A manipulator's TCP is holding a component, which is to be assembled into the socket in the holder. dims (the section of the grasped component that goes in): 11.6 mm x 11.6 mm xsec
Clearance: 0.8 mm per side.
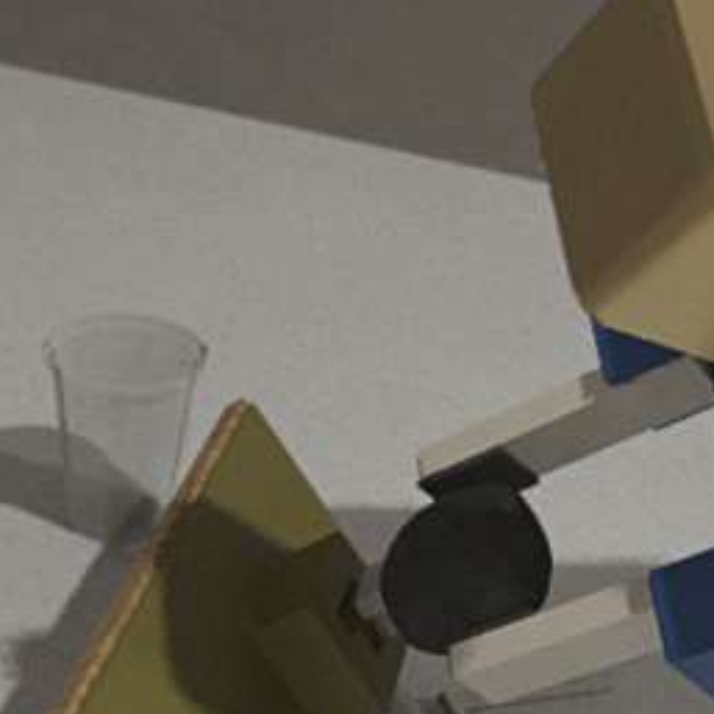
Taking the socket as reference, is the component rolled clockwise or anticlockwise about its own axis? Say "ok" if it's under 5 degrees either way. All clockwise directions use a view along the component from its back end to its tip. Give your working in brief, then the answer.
Across its tip, its midline runs from [359, 586] to [391, 631]
Matched to the socket, that would run from [359, 585] to [391, 631]
So it's rolled about 1° anticlockwise
Final answer: ok
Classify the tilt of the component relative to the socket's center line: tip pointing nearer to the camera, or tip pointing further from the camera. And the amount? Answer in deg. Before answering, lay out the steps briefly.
If it were straight, the component would be seen about 65° from end-on
It's seen about 64° from end-on
Its back end leans 65 - 64 = 1° nearer to the camera, so its tip points further from the camera
Final answer: Further, 1 degree
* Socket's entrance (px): [362, 621]
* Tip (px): [375, 608]
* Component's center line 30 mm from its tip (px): [523, 546]
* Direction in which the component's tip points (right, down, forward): [-0.76, 0.32, 0.57]
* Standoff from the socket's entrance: 3.7 mm
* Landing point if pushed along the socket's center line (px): [358, 616]
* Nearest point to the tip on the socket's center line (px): [379, 614]
